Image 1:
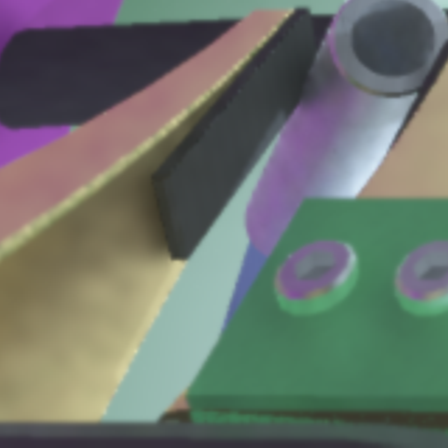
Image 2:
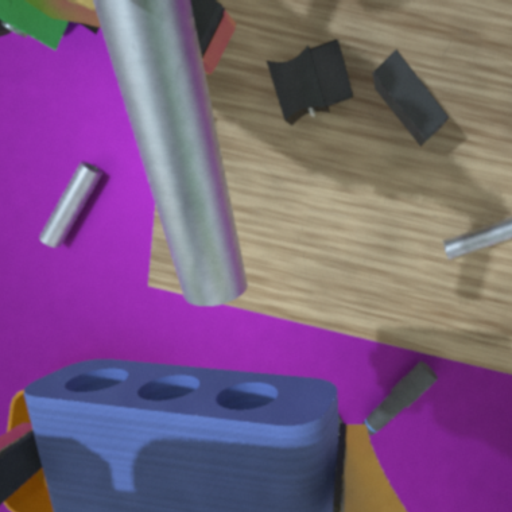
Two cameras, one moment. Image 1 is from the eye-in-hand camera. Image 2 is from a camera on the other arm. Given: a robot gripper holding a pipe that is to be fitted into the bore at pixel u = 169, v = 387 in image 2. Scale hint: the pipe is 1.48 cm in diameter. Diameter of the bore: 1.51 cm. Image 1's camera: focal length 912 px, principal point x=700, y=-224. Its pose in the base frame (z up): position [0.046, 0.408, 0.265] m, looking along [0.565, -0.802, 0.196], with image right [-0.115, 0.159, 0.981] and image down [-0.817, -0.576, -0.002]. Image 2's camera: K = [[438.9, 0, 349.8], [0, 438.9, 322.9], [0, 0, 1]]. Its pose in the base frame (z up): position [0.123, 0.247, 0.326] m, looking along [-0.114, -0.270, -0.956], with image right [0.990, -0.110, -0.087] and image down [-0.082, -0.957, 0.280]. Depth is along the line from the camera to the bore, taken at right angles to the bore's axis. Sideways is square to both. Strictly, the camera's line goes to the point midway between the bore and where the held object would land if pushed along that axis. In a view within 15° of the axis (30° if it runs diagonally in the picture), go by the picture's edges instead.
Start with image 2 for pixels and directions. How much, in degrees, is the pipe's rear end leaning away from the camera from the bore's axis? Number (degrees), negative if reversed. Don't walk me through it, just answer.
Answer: -17
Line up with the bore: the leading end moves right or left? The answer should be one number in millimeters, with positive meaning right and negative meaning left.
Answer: -13.6
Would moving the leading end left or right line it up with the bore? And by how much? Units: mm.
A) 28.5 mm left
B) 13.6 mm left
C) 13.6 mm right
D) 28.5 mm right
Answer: B
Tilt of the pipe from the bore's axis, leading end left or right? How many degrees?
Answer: Right, 8°
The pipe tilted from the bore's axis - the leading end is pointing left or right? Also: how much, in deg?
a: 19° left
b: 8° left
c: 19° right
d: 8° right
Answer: d
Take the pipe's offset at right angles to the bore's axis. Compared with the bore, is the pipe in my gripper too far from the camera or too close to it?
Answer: It's too close to the camera.
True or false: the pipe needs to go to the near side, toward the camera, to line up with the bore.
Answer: False
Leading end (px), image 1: x=292, y=212
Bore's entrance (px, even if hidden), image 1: x=295, y=351
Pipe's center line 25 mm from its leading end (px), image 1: x=322, y=160
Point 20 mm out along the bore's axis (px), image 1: x=275, y=327
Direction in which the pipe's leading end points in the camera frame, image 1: [-0.46, 0.62, 0.63]
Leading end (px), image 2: x=216, y=288
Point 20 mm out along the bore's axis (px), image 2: x=158, y=313
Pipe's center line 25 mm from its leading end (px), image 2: x=189, y=183
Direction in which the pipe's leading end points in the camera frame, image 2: [0.04, 0.81, 0.58]
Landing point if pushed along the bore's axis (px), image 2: x=226, y=391
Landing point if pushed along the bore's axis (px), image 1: x=315, y=254
